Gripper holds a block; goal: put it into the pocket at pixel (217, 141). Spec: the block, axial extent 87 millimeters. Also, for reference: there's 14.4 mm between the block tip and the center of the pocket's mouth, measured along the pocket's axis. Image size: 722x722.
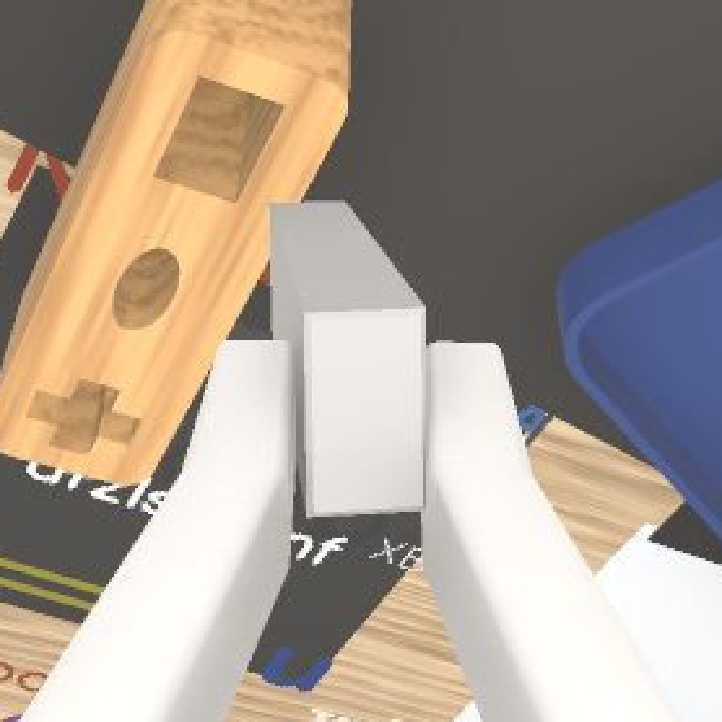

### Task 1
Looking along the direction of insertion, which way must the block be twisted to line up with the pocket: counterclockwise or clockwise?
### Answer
clockwise
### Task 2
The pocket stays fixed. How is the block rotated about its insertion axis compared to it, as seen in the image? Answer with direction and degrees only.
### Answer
counterclockwise 23 degrees
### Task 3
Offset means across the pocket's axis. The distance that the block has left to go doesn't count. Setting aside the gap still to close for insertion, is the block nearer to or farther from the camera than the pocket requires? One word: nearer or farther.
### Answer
farther
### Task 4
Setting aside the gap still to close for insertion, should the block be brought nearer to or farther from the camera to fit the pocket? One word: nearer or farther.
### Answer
nearer
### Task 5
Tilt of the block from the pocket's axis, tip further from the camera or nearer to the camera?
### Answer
Further
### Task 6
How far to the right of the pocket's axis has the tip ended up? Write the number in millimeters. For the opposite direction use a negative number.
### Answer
+16
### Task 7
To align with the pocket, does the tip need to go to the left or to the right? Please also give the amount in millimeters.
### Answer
Left, 16 mm
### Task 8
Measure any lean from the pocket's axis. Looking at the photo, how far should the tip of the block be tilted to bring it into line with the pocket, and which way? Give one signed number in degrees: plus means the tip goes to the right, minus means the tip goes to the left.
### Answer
3°
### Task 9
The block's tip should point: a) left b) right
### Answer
b
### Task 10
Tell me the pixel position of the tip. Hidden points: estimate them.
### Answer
[308, 263]
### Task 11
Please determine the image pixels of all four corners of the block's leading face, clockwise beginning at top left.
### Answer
[273, 206], [340, 204], [342, 320], [275, 323]
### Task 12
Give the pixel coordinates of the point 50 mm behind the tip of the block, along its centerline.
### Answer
[334, 331]
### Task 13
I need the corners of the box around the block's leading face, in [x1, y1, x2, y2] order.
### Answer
[273, 204, 342, 323]
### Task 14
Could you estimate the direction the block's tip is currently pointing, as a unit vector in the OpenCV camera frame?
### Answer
[-0.13, -0.01, 0.99]
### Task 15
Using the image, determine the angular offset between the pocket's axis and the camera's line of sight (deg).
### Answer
39 degrees
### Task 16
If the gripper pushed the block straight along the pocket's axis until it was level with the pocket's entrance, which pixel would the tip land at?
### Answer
[311, 202]
